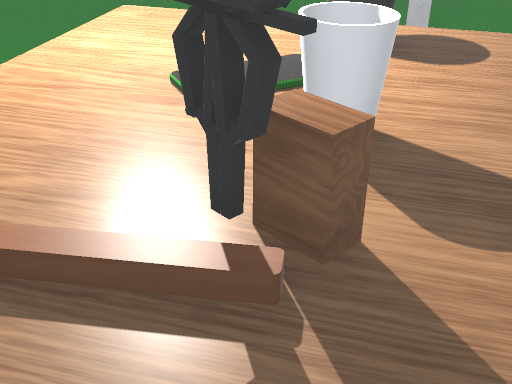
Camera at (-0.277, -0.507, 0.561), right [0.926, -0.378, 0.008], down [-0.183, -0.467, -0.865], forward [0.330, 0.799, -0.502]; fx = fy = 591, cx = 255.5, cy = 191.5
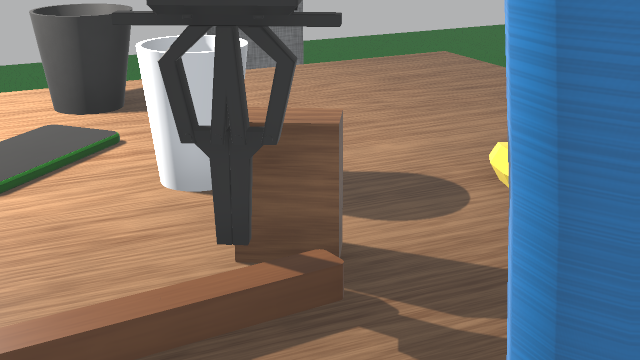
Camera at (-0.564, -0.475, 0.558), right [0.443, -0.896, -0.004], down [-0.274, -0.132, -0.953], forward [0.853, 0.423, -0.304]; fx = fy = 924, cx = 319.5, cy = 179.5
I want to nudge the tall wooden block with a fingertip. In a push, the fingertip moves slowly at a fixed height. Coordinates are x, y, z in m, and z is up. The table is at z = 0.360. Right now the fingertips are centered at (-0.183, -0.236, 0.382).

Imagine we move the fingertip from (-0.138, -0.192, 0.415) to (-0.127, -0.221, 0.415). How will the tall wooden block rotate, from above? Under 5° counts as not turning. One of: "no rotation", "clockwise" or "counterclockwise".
clockwise

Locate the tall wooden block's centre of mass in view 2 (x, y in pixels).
(289, 185)
